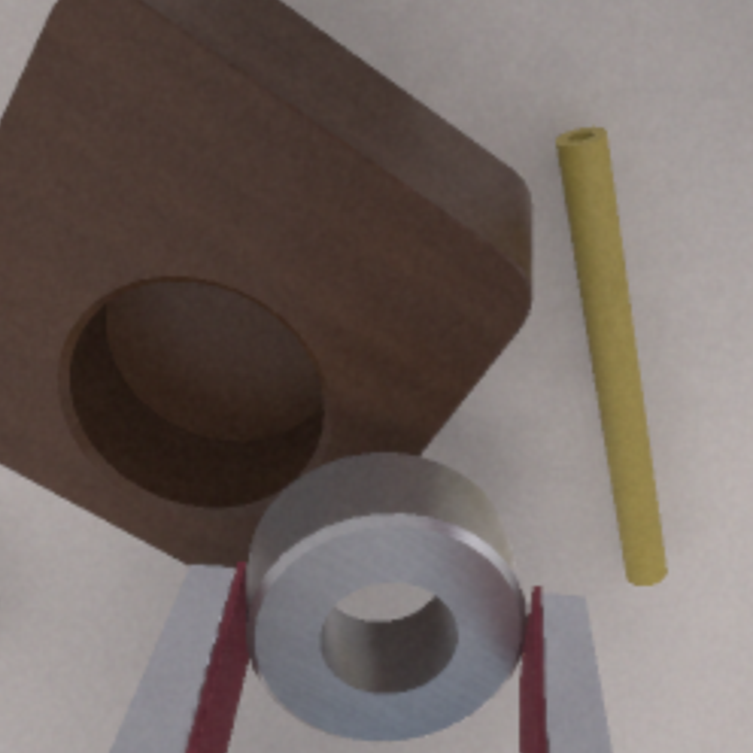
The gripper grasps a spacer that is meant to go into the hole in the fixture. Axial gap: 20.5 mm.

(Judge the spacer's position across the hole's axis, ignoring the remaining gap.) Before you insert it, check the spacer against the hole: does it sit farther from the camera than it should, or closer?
Farther
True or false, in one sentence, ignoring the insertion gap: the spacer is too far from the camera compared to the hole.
True, it is too far from the camera.
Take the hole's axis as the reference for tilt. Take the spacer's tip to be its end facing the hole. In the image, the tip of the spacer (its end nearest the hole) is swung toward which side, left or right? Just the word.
left
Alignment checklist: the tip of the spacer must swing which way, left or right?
right
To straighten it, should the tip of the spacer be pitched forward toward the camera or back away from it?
The tip should be pitched forward toward the camera.
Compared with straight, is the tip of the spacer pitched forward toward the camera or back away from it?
The tip is pitched back away from the camera.
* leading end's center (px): [381, 569]
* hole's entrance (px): [195, 406]
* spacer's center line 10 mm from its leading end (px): [385, 607]
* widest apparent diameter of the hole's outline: 264 px
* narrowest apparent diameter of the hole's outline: 217 px
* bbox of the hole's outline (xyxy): [66, 285, 322, 512]
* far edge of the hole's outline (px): [174, 507]
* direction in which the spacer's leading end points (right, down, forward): [-0.12, -0.58, 0.80]
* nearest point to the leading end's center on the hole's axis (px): [166, 477]
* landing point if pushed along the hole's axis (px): [393, 494]
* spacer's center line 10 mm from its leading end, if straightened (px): [375, 610]
